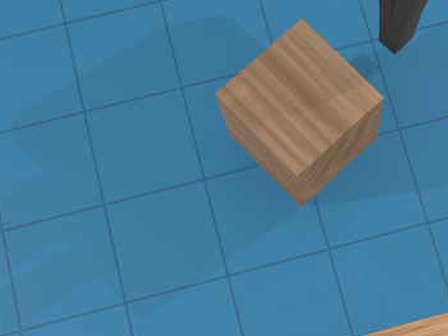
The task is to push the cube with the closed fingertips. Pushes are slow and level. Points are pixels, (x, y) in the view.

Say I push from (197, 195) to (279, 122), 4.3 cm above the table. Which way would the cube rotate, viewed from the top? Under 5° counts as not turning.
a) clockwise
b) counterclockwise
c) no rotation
c
